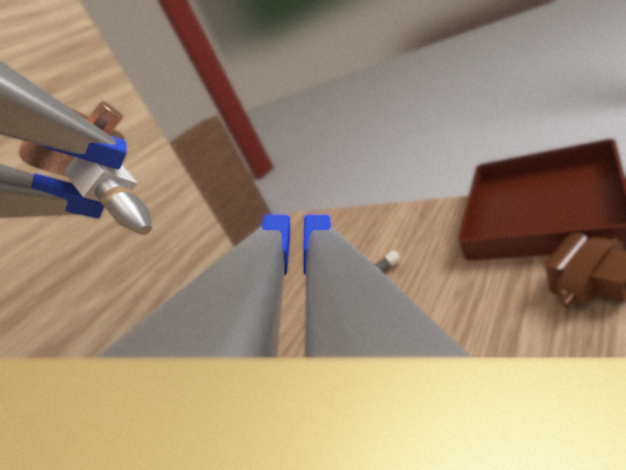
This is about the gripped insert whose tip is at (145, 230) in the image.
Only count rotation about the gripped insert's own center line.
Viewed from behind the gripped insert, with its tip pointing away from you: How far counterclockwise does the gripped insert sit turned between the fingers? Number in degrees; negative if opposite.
19
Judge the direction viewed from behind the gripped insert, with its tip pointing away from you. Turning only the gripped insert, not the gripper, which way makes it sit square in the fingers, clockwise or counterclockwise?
clockwise
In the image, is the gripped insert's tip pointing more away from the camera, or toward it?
toward
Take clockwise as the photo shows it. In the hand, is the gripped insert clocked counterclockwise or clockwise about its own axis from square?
clockwise
